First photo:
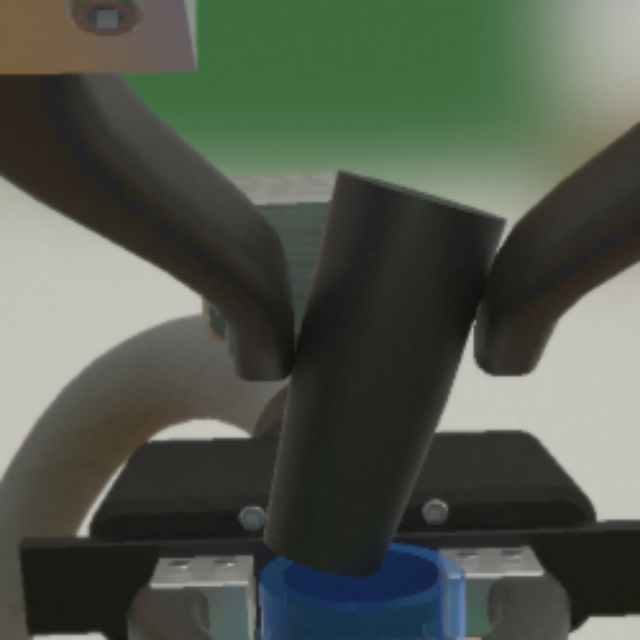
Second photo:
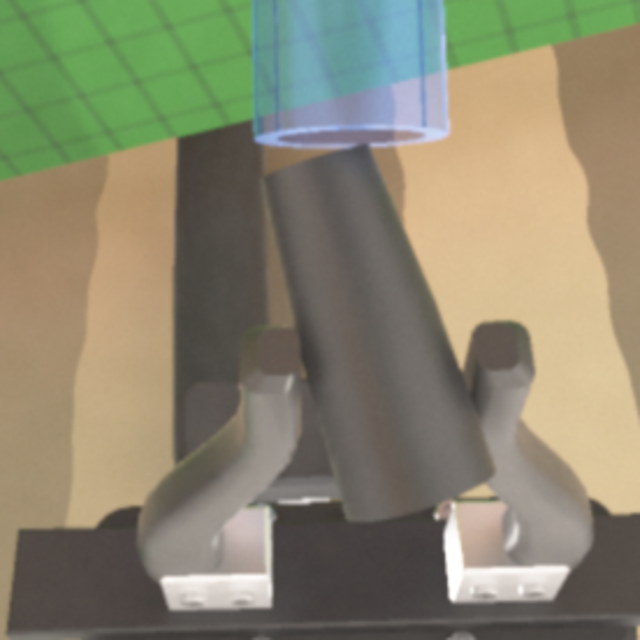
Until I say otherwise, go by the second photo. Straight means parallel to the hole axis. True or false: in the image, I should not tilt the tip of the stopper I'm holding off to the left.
True
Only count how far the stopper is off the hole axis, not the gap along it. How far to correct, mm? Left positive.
-5 mm
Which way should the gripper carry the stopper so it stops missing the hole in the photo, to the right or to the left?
It should carry it to the right.
